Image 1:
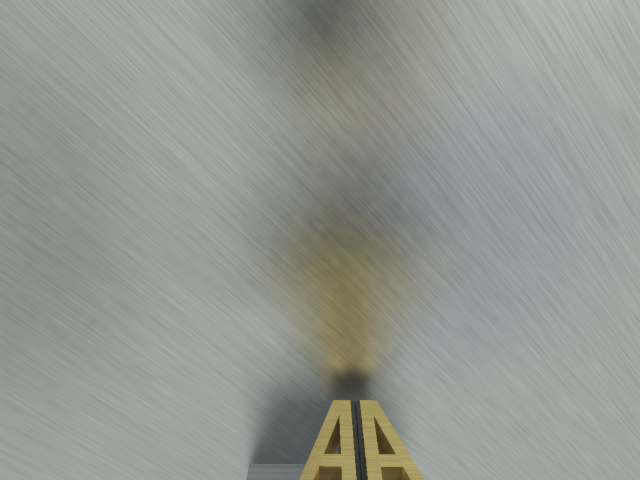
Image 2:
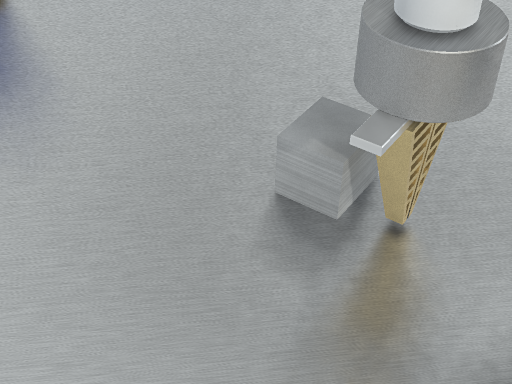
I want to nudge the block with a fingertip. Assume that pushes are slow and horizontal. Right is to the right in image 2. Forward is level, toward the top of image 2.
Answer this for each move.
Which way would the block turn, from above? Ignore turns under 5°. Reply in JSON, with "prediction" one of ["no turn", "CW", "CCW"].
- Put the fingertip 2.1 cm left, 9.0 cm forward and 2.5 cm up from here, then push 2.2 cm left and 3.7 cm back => {"prediction": "CCW"}
